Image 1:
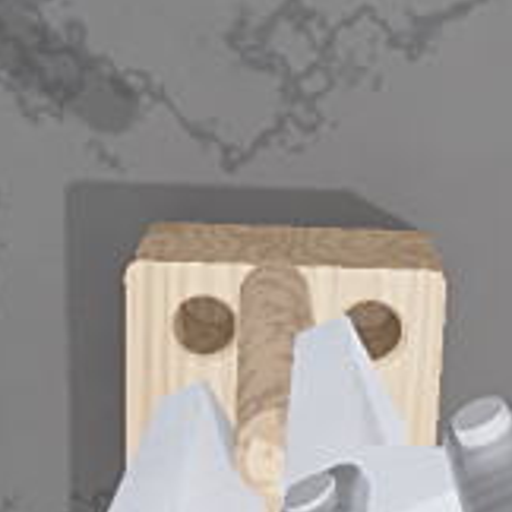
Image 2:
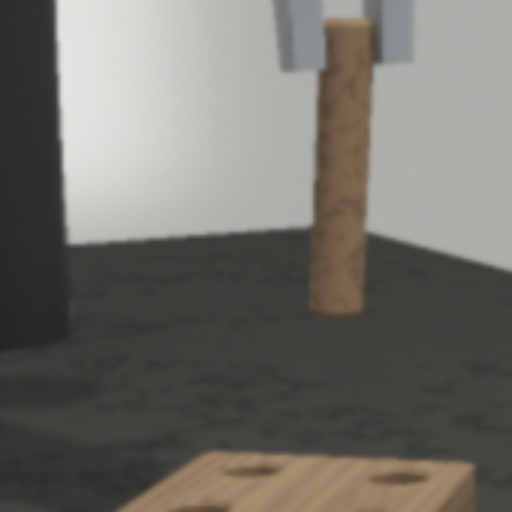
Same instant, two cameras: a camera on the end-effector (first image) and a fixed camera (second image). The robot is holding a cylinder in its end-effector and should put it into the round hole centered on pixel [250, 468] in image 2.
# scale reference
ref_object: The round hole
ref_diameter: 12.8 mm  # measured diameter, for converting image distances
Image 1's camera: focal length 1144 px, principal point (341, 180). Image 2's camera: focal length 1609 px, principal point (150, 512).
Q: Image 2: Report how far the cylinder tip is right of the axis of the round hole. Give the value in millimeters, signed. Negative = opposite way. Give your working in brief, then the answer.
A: Tip at (335, 315), round hole at (250, 468)
Gap along the axis ≈ 31.2 mm
Pushed straight in, it lands at (338, 451)
Its miss has a component of 88.4 px right
Scale that way ≈ 4.47 px/mm
Offset = 88.4 / 4.47 = 19.8 mm
Answer: 19.8
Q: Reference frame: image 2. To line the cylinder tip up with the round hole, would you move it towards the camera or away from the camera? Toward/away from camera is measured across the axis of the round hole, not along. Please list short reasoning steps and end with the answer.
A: Image 2: tip at (335, 315), round hole at (250, 468)
Image 1: tip at (274, 291), round hole at (203, 327)
Let g be the gap along the axis, d the offset away from image 2's camera, and s the offset to the right in image 2
s ≈ 19.8 mm
In image 2 it looks 33.4 mm out along the axis: 0.97 g + 0.25 d - 0.01 s = 33.4
In image 1 it looks -8.6 mm out along the axis: 0.37 g - 0.79 d - 0.48 s = -8.6
Solving: g = 31.2 mm, d = 13.5 mm
Answer: Towards
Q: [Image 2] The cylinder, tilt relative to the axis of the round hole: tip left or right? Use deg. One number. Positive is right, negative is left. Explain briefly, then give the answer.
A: Tip at (335, 315)
50 mm back along its center line: (345, 83)
If it were straight, that would be at (330, 83)
The difference has a component of 14.8 px right
At about 4.7 px/mm, that's 14.8 / 4.7 = 3.1 mm
Its rear end leans asin(3.1 / 50) = 4° that way, so its tip points left
Answer: -4
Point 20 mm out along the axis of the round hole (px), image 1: (192, 367)
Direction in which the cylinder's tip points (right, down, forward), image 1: [-0.08, -0.21, 0.98]
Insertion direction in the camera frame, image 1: [-0.02, -0.24, 0.97]
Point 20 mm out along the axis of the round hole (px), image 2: (247, 379)
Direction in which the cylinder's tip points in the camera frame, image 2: [-0.01, 0.97, 0.26]
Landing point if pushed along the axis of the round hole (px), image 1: (280, 238)
